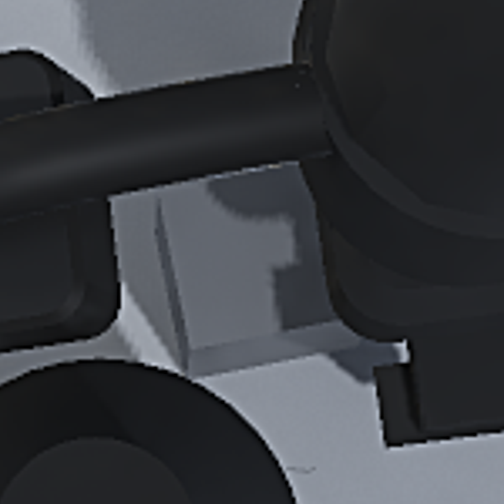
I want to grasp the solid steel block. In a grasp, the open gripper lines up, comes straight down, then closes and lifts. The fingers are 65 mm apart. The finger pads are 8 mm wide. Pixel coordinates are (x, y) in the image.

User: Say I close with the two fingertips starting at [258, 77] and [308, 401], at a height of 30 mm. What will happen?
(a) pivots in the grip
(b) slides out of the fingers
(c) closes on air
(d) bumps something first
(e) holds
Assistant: e
